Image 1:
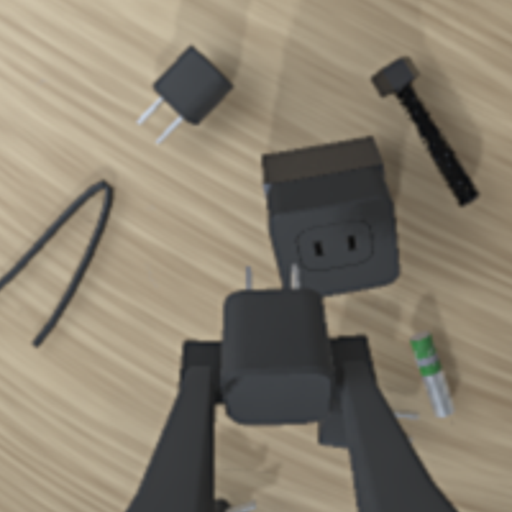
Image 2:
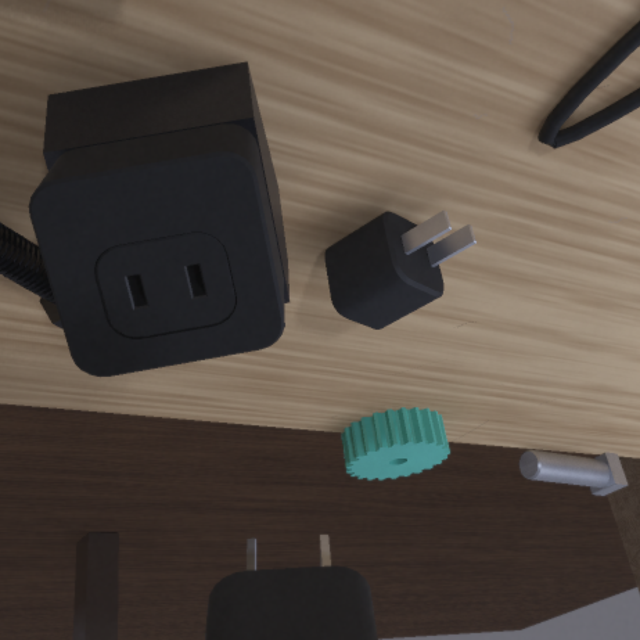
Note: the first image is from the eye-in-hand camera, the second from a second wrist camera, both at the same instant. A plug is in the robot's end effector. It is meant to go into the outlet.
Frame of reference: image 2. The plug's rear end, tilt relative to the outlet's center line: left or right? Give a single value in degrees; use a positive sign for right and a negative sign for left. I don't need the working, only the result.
-0.1

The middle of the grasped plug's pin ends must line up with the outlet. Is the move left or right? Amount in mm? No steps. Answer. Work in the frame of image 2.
27.7 mm left

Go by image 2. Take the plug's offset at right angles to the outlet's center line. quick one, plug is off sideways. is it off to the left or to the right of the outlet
to the right

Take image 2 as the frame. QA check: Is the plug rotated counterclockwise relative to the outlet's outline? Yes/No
No

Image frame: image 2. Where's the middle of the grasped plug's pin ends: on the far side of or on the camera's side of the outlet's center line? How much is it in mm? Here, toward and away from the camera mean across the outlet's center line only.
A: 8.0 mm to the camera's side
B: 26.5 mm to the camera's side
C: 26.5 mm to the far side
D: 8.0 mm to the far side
C

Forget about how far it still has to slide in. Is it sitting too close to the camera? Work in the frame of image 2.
No
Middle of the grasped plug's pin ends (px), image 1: (271,272)
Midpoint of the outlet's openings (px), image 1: (335,246)
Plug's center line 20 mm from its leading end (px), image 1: (274,326)
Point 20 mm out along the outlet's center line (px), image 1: (342,282)
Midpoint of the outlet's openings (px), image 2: (166,286)
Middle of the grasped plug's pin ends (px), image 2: (288,550)
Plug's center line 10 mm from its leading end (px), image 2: (289,594)
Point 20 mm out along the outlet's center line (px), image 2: (154,336)
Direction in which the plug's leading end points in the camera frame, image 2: [-0.08, -0.28, 0.96]
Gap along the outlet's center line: 44.4 mm
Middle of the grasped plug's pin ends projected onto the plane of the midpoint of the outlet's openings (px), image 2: (284,400)
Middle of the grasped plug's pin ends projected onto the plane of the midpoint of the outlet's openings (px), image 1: (267,185)
